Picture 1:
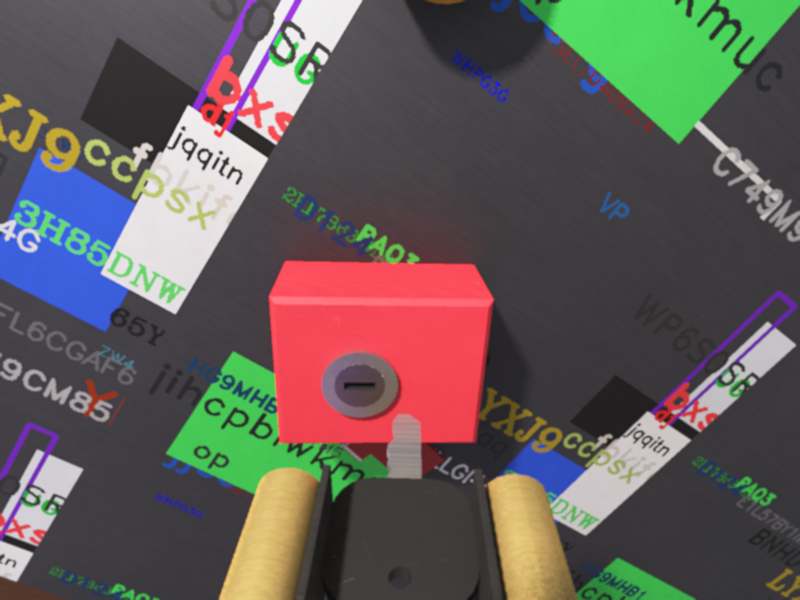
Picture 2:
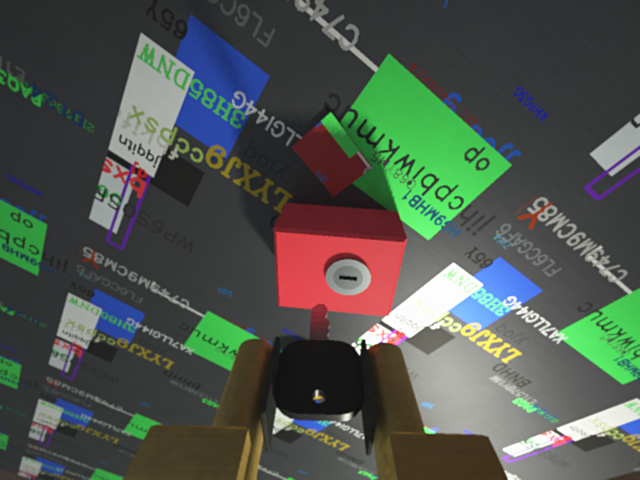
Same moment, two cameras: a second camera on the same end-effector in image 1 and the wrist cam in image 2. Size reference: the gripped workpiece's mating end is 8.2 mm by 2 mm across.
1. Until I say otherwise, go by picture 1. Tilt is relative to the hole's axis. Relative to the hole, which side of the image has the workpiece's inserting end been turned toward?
Right
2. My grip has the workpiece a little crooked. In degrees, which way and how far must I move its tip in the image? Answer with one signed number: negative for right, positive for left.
5°
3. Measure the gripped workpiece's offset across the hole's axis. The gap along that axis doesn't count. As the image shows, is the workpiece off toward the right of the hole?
Yes
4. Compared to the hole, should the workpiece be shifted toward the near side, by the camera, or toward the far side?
Toward the far side, 1.9 mm.
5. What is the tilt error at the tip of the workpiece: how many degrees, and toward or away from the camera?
4° toward the camera
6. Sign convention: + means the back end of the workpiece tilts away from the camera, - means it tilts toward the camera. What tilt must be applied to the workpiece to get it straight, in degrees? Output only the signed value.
-4
